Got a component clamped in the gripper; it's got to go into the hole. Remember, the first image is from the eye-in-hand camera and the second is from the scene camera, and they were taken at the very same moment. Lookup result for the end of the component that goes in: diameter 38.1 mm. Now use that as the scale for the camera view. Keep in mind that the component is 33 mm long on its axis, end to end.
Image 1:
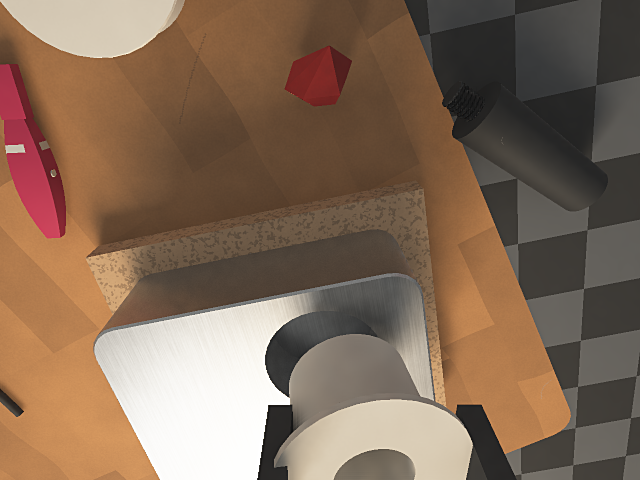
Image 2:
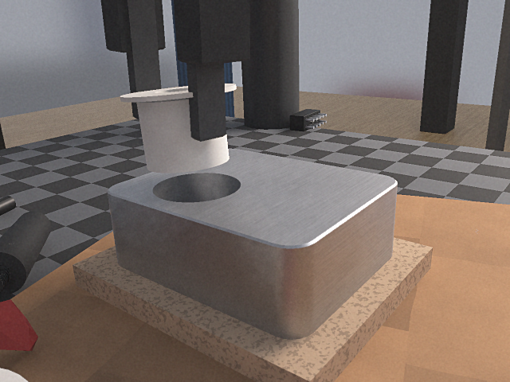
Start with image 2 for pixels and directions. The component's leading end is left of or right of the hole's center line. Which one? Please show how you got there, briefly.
Leading end at (188, 162), hole at (197, 186)
Gap along the axis ≈ 9.7 mm
Pushed straight in, it lands at (190, 182)
Its miss has a component of 6.6 px left
Scale that way ≈ 2.16 px/mm
Offset = 6.6 / 2.16 = 3.1 mm
Answer: Left
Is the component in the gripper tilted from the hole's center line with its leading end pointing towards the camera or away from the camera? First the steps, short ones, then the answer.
If it were straight, the component would be seen about 74° from end-on
It's seen about 78° from end-on
Its rear end leans 78 - 74 = 4° away from the camera, so its leading end points towards the camera
Answer: Towards
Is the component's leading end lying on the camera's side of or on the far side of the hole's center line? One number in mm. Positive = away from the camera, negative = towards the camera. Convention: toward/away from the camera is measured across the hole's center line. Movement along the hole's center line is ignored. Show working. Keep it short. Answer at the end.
Image 2: leading end at (188, 162), hole at (197, 186)
Image 1: leading end at (348, 383), hole at (324, 361)
Let g be the gap along the axis, d the offset away from image 2's camera, and s the offset to the right in image 2
s ≈ -3.0 mm
In image 2 it looks 11.3 mm out along the axis: 0.94 g + 0.33 d = 11.3
In image 1 it looks 7.1 mm across the axis (right is positive): 0.81 d - 0.58 s = 7.1
Solving: g = 9.7 mm, d = 6.6 mm
Answer: 6.6
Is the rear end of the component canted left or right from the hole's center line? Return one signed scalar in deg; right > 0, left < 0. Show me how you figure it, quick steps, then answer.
Leading end at (188, 162)
30 mm back along its center line: (179, 97)
If it were straight, that would be at (183, 98)
The difference has a component of 3.4 px left
At about 2.26 px/mm, that's 3.4 / 2.26 = 1.5 mm
Its rear end leans asin(1.5 / 30) = 3° that way, so its leading end points right
Answer: -3
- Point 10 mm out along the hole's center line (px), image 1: (325, 382)
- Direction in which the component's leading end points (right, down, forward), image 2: [0.09, 0.96, 0.27]
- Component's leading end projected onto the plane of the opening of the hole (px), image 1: (345, 362)
